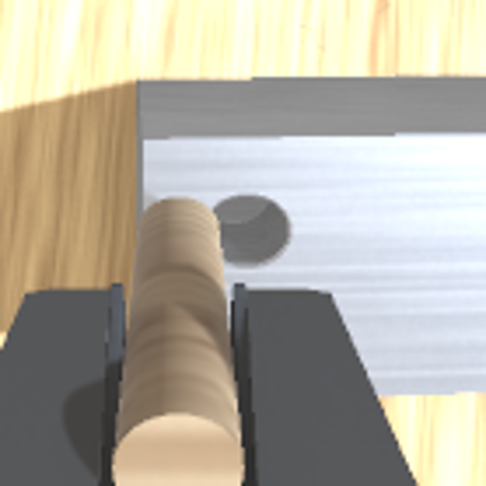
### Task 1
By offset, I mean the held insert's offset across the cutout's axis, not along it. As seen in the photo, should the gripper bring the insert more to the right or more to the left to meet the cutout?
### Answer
It should bring it more to the right.
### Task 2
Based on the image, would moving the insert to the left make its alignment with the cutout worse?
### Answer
Yes
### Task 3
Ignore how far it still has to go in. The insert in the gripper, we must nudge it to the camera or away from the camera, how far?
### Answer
Away from the camera, 4.6 mm.
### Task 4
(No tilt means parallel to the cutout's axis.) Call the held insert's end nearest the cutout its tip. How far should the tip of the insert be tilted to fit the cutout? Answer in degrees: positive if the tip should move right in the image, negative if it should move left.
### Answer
-4°
